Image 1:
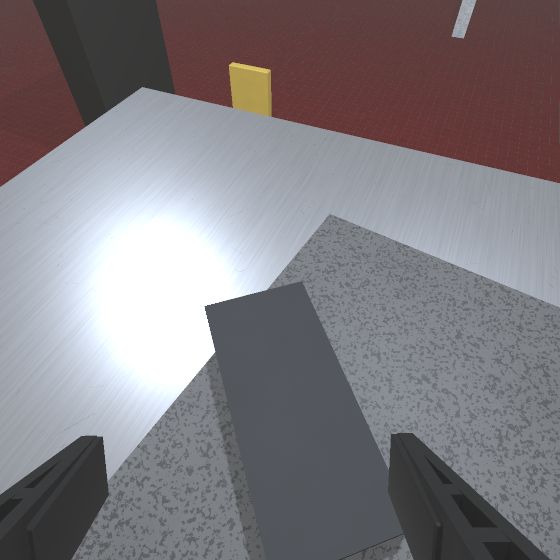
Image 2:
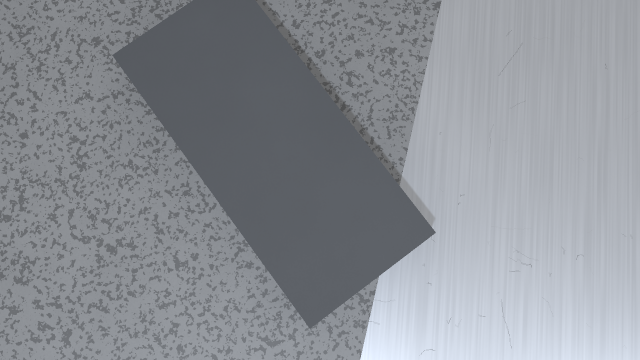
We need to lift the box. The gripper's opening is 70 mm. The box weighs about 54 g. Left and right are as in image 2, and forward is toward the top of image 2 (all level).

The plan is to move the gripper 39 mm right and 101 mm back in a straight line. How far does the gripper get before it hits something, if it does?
All the way
